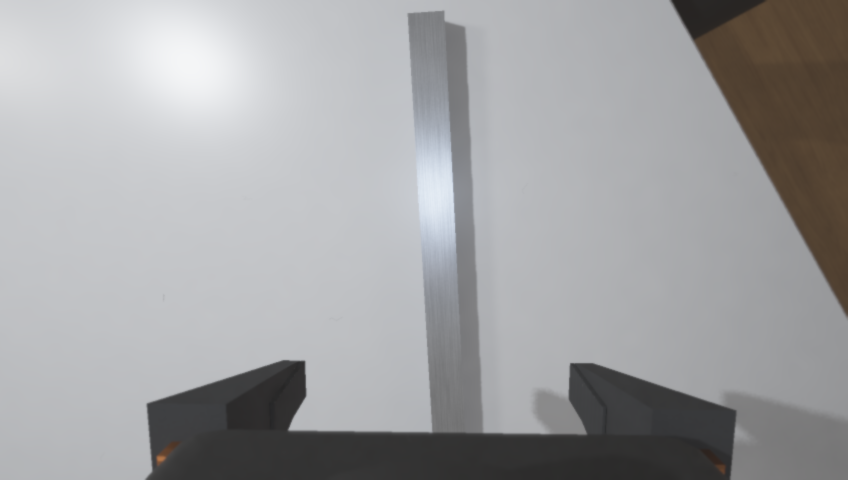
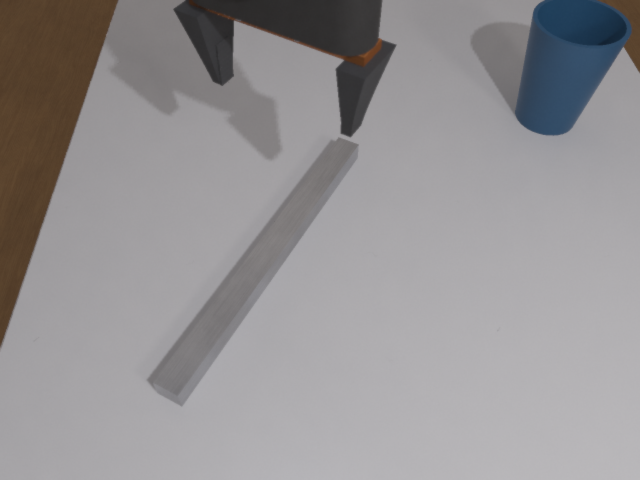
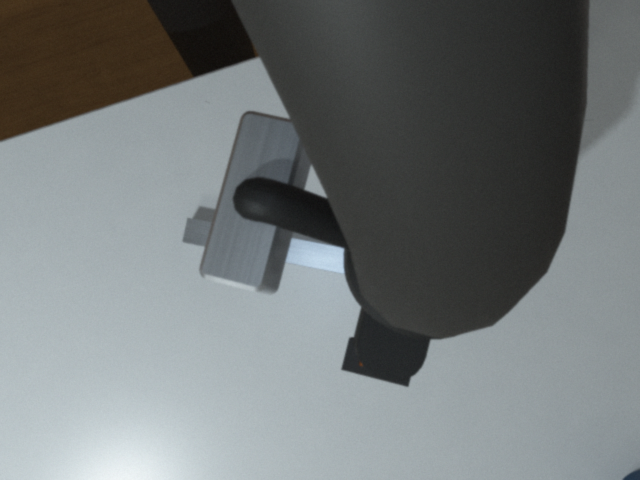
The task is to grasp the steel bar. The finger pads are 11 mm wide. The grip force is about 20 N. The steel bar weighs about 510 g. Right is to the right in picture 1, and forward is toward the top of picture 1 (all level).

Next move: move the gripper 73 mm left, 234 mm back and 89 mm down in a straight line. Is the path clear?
No.
